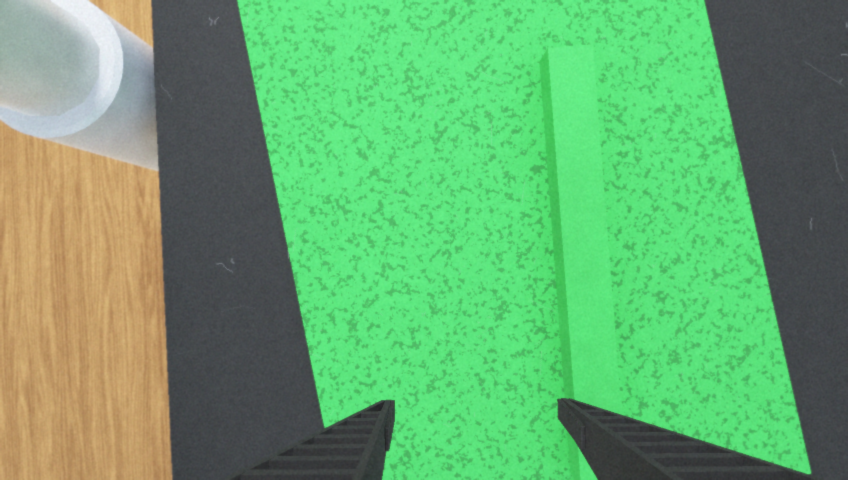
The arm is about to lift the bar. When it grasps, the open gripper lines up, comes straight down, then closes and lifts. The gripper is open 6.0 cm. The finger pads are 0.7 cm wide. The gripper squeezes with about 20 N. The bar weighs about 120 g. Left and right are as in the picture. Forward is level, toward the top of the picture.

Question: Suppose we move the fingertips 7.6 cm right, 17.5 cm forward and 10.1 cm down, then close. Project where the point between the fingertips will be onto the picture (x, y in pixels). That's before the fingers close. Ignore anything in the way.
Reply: [577, 63]

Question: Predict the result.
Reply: It's held firmly, and lifts cleanly.

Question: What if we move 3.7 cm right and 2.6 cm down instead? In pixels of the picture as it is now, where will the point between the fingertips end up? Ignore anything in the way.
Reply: [554, 385]

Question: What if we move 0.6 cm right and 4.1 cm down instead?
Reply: [477, 374]
